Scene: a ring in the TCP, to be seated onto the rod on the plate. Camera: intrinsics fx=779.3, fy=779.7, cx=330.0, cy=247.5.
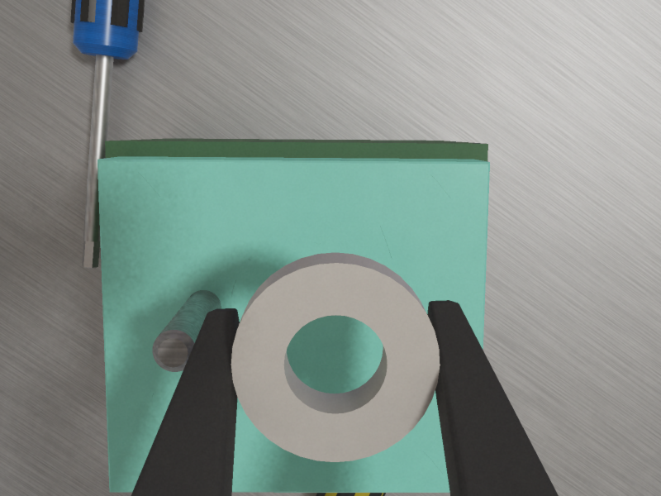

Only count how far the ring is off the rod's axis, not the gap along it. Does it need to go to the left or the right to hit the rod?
left
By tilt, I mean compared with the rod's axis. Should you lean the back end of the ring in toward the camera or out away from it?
toward
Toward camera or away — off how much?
13.4 mm toward the camera.
